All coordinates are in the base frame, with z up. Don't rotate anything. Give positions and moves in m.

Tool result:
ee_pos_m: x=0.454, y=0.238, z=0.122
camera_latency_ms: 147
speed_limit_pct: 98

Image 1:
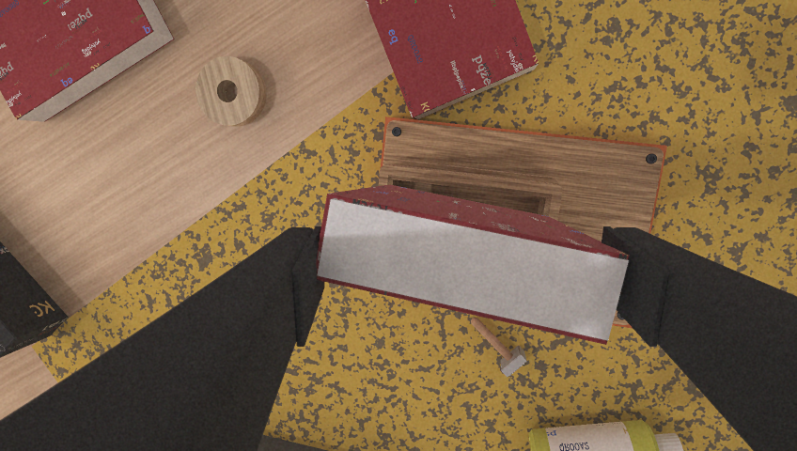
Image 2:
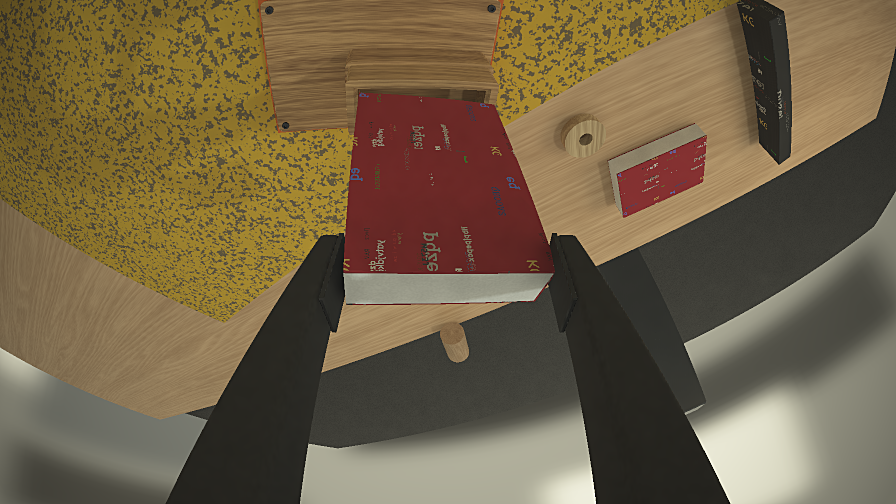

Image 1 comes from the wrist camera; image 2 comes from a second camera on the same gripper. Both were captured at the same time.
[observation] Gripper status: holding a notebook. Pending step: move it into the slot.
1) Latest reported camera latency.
147 ms
